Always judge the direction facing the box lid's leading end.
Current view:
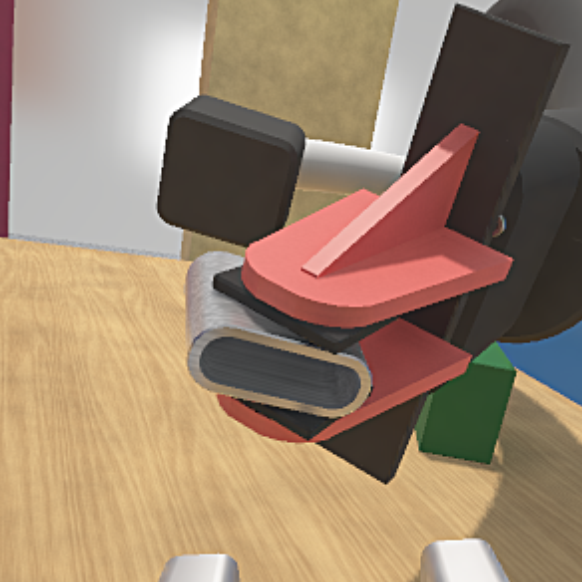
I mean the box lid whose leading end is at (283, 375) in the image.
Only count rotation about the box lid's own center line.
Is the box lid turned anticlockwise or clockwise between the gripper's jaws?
clockwise
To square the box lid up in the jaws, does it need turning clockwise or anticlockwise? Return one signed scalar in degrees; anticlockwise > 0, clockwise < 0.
6
